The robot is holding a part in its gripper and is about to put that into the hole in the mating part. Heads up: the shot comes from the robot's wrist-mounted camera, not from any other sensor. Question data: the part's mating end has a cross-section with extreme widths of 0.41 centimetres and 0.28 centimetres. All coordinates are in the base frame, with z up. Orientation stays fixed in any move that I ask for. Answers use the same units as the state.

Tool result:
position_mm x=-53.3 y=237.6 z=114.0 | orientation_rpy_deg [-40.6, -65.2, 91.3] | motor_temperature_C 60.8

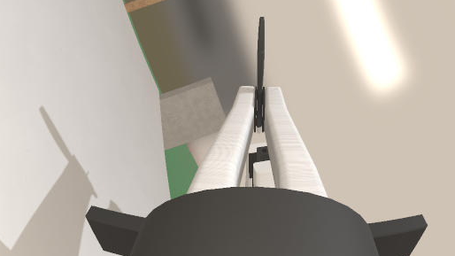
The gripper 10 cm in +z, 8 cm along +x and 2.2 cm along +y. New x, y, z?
x=26.7 y=259.6 z=214.0
